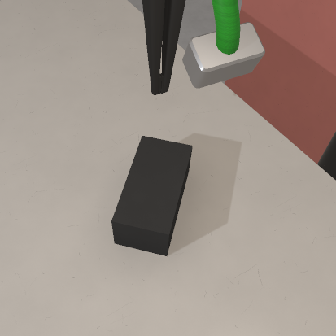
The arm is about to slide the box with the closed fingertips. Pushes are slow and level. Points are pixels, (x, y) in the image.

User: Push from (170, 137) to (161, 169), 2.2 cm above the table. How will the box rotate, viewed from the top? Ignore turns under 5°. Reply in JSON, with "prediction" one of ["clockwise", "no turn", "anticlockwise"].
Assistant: {"prediction": "no turn"}
